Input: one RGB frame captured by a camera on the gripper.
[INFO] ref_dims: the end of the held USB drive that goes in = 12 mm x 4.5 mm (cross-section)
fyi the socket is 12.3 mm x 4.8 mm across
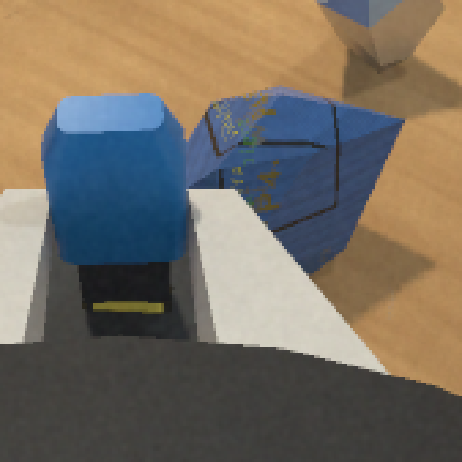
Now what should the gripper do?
Swing the held USB drive's rear end 3° to the right and 5° further from the camera, pivoting on its lower end. Turn it 3° clockwise, as seen from its rear end. Then guide it straight in.
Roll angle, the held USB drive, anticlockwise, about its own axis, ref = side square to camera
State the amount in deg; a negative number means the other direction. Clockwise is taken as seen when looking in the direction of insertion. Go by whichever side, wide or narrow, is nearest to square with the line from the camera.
-5
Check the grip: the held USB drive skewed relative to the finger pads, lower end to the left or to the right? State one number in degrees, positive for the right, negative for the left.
3
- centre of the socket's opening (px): [127, 297]
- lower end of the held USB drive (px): [127, 288]
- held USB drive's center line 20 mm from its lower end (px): [119, 205]
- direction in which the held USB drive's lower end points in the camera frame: [0.05, 0.63, 0.77]
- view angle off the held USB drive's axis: 30°
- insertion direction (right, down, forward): [0.01, 0.70, 0.71]
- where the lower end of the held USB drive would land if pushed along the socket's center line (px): [127, 296]
